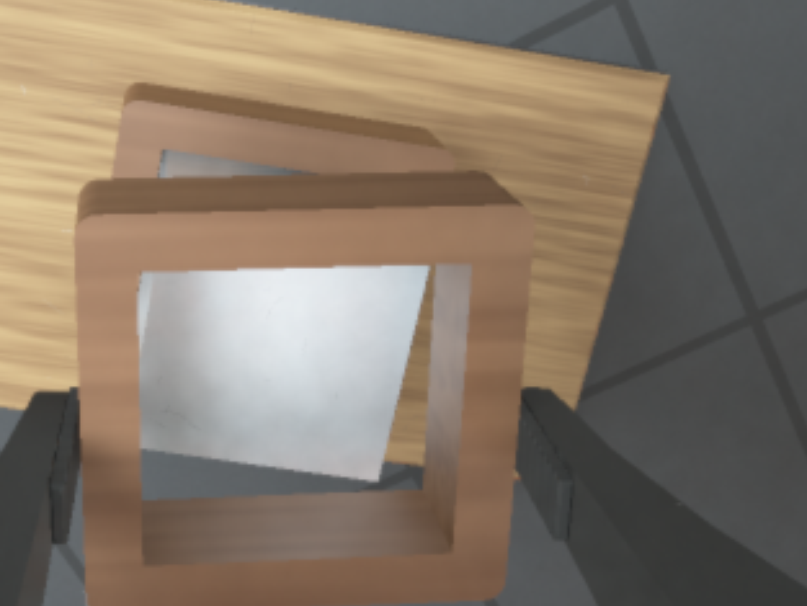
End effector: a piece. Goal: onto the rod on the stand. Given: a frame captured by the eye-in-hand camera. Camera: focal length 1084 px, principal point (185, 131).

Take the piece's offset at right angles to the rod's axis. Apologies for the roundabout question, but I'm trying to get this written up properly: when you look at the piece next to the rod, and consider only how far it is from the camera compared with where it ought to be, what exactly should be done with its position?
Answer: Move it farther from the camera
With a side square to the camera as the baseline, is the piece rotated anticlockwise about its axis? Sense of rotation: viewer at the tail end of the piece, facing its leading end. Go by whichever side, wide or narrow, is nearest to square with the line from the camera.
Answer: no
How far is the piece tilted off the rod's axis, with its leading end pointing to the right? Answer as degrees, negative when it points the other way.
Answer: -1.9
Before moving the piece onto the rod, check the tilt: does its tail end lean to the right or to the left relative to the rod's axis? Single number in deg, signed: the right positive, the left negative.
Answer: 1.9
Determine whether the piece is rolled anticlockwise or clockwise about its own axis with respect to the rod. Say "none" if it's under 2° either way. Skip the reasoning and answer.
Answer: anticlockwise
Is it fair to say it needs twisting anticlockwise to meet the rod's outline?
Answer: No
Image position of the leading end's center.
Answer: (285, 365)
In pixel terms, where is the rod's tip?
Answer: (276, 347)
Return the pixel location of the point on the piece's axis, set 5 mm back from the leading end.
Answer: (293, 392)
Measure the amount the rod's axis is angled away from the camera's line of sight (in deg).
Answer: 26.4°
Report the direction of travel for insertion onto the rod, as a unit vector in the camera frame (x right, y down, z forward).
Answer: [-0.02, -0.25, 0.97]
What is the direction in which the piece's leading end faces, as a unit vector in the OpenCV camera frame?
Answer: [-0.06, -0.26, 0.96]
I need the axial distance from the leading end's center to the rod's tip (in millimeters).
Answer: 6 mm
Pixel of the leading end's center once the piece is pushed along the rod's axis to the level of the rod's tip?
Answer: (278, 337)
